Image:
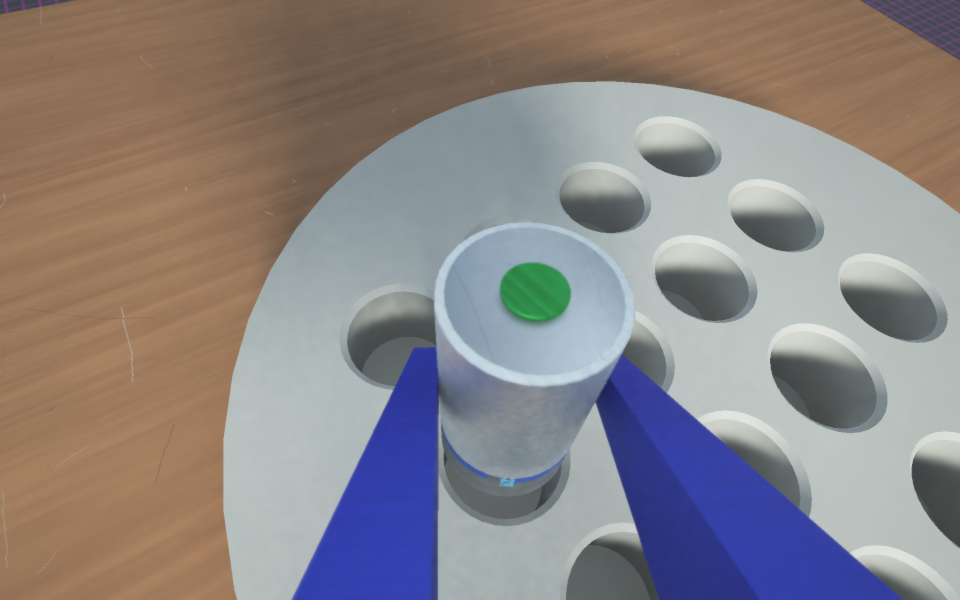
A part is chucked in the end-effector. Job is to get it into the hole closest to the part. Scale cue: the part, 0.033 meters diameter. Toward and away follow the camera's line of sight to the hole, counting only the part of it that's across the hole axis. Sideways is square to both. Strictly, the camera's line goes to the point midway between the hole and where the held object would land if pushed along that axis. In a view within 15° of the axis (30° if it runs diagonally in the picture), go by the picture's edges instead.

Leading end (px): (504, 431)
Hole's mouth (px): (503, 452)
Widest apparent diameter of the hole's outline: 124 px
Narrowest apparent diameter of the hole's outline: 118 px
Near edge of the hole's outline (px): (480, 512)
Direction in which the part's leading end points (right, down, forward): [-0.04, 0.58, 0.81]
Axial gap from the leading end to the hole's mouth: 14.3 mm
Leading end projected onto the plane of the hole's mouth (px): (498, 446)
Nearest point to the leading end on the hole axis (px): (510, 438)
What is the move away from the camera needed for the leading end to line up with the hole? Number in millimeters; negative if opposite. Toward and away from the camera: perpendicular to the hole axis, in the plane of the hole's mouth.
-1.0
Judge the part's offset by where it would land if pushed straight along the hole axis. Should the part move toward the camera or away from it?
toward
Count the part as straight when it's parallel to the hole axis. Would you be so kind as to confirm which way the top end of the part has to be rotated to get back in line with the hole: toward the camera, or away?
Toward
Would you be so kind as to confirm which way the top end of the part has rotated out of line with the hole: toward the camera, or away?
Away
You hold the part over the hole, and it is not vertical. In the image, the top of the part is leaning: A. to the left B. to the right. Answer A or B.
A
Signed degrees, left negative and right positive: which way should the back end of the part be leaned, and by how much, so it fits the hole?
+3°
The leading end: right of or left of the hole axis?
Left
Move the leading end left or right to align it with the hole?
Right
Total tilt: 4°
